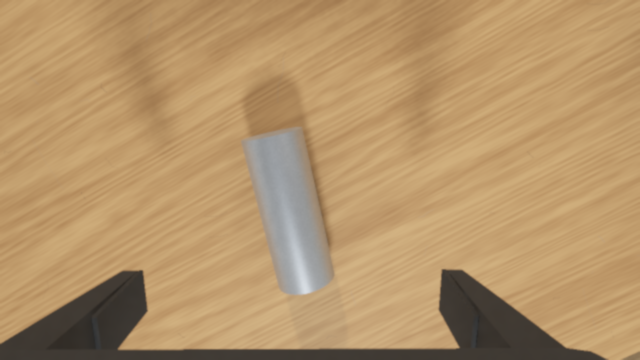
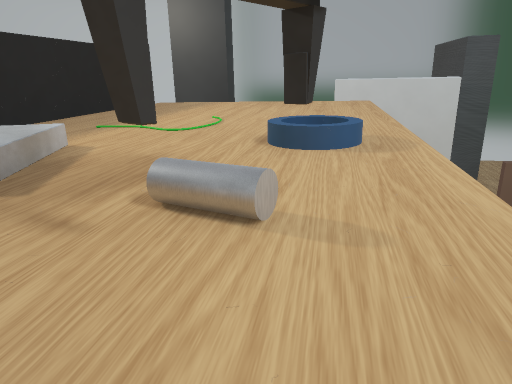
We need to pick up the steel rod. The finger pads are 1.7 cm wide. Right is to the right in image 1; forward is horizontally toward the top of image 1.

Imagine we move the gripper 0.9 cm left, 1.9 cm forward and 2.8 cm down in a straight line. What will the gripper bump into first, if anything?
Nothing
